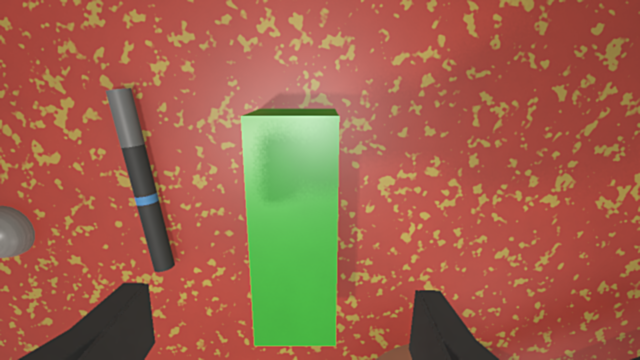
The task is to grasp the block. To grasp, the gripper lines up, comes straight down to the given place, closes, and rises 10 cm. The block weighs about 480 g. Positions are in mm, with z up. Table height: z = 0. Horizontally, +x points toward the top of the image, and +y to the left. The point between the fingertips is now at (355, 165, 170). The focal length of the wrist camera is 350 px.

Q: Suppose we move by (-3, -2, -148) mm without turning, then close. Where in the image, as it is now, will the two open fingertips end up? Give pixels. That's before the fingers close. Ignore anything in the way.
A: (252, 186) and (362, 189)

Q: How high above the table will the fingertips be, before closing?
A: 22 mm

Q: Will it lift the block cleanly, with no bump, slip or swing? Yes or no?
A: Yes

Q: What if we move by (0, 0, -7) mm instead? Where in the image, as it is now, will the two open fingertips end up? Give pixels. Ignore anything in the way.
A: (162, 299) and (406, 305)

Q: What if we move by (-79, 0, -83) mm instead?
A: (234, 339) and (367, 342)
